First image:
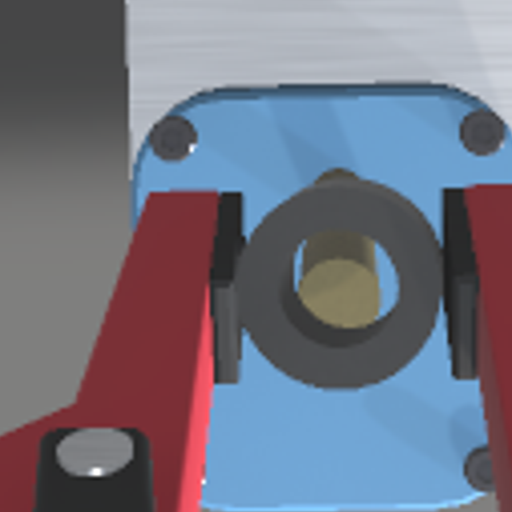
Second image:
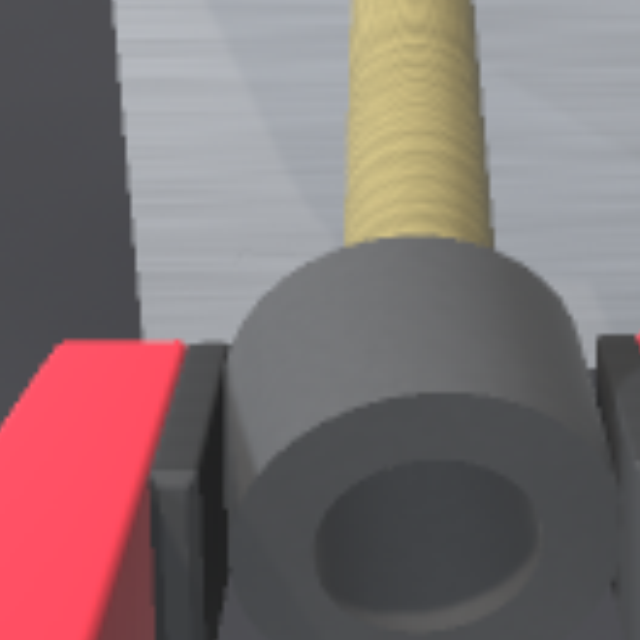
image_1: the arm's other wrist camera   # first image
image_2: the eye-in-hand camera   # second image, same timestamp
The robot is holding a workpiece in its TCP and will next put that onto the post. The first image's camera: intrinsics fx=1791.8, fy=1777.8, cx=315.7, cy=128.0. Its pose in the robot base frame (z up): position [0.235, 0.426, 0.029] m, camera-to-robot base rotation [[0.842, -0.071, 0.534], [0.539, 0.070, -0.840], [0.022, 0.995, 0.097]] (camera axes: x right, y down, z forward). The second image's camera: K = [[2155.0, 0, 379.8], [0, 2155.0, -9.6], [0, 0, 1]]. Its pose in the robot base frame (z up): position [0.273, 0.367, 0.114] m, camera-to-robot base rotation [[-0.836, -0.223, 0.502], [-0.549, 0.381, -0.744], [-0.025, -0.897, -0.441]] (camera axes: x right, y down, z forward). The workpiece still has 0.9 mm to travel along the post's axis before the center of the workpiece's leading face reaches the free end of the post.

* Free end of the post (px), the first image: [339, 299]
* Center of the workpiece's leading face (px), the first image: [348, 272]
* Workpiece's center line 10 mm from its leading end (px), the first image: [338, 287]
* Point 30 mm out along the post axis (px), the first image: [339, 384]
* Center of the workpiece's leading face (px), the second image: [403, 378]
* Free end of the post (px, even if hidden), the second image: [421, 318]
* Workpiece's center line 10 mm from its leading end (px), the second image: [426, 536]
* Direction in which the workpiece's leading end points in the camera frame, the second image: [-0.08, -0.49, 0.87]
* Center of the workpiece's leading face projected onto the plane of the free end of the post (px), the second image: [403, 365]
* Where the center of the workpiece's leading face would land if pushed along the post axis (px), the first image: [348, 270]
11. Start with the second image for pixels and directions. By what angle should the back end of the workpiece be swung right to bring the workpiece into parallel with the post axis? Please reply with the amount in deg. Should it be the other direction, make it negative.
-5
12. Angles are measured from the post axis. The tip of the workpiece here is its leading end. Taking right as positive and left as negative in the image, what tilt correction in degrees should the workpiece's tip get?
5°
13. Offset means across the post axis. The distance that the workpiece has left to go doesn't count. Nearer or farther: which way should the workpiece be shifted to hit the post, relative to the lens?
Nearer
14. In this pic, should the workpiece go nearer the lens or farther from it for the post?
Nearer
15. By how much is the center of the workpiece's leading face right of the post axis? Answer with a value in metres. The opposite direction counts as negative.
-0.0009
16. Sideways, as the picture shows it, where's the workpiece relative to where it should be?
Too far left
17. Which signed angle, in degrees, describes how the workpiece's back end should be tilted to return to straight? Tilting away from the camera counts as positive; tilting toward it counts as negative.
-3°
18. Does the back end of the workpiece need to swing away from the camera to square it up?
No
